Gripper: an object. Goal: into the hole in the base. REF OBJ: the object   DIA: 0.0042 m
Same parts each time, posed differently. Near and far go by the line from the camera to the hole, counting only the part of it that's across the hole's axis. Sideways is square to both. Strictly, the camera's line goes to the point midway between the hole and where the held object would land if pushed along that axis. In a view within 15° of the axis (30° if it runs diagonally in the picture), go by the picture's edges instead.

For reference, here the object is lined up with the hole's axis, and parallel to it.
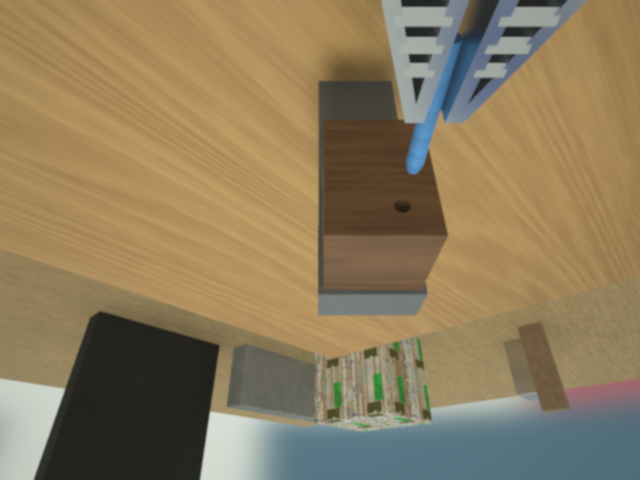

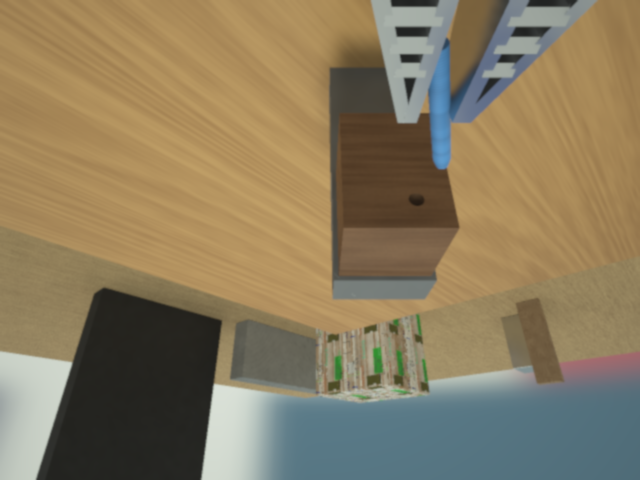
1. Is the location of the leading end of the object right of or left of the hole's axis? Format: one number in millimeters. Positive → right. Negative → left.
+2.9
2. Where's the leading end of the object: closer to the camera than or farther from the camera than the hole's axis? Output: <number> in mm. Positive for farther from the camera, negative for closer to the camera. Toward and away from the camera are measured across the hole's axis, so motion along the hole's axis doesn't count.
-2.3
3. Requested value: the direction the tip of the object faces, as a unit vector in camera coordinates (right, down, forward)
[0.29, 0.48, 0.83]

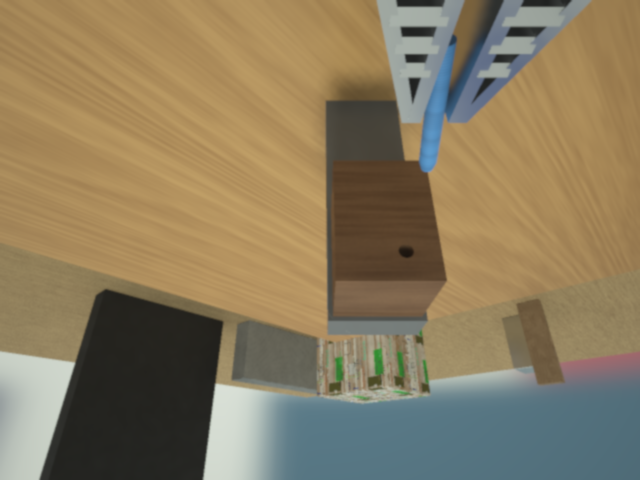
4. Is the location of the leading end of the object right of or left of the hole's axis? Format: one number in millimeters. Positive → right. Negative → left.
-2.7
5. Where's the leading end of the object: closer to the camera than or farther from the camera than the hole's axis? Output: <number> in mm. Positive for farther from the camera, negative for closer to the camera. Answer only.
+6.6
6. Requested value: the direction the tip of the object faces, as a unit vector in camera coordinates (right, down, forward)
[0.14, 0.52, 0.84]
